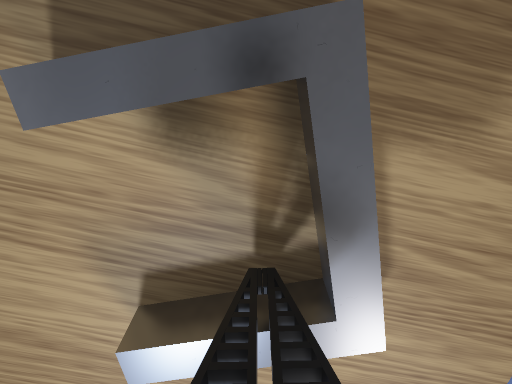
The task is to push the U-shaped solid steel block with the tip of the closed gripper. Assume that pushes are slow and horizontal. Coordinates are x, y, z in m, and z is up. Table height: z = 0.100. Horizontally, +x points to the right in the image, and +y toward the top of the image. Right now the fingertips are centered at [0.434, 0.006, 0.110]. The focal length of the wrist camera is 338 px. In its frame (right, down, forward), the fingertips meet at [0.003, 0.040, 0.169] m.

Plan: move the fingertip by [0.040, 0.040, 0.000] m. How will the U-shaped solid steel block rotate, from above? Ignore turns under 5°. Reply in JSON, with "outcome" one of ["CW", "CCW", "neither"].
{"outcome": "CCW"}

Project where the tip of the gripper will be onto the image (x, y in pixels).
[349, 197]
